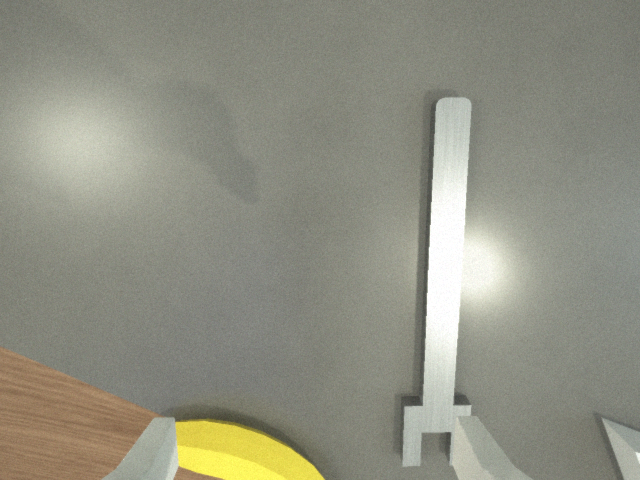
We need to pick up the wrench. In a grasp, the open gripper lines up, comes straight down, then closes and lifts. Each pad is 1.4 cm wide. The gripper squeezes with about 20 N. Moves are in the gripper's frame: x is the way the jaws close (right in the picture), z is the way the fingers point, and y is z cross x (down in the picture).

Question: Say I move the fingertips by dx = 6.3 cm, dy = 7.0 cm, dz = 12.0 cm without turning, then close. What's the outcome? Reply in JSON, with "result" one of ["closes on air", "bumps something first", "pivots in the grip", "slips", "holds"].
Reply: {"result": "holds"}

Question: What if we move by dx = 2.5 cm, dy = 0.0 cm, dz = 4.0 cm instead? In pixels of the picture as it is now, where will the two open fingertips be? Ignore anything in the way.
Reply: (290, 361) and (495, 360)

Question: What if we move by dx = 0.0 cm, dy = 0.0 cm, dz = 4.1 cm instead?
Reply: (213, 358) and (417, 358)
